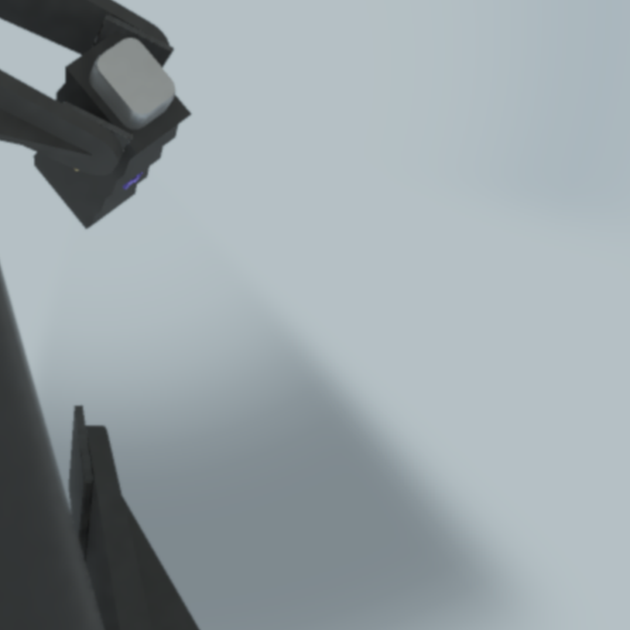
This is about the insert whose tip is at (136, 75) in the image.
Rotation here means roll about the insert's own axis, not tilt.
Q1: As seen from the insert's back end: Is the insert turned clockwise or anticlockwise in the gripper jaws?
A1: Anticlockwise
